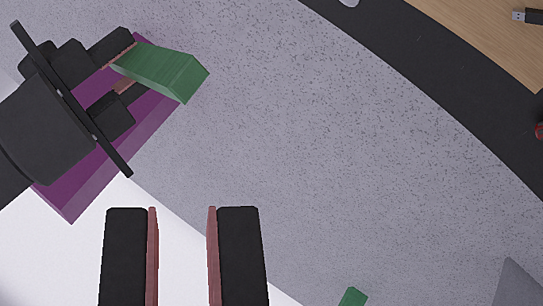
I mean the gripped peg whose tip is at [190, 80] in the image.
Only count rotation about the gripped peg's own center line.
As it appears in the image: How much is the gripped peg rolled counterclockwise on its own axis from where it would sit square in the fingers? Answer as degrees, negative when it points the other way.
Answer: 13

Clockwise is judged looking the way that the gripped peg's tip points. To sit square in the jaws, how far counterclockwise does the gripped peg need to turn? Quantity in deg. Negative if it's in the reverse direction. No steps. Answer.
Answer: 13
